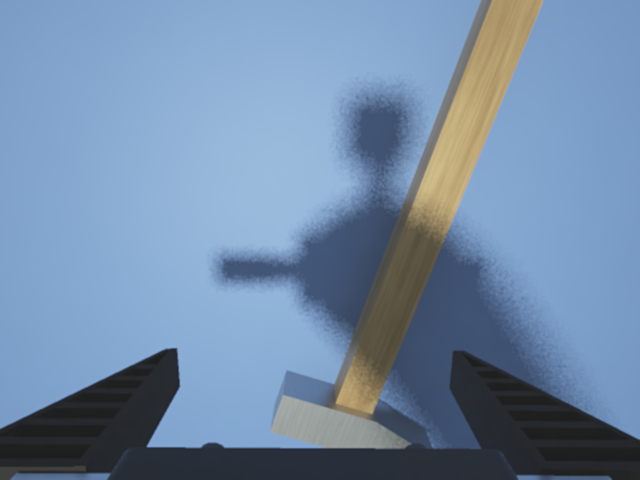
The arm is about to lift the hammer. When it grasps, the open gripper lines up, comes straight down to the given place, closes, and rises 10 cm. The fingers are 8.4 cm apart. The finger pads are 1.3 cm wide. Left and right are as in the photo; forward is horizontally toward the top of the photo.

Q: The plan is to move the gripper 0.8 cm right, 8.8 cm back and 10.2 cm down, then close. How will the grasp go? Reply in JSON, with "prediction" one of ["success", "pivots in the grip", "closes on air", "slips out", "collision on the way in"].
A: {"prediction": "success"}

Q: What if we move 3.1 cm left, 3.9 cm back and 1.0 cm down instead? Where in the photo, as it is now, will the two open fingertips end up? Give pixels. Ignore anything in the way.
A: (109, 449) and (345, 451)

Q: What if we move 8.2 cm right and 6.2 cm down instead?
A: (402, 295) and (581, 296)
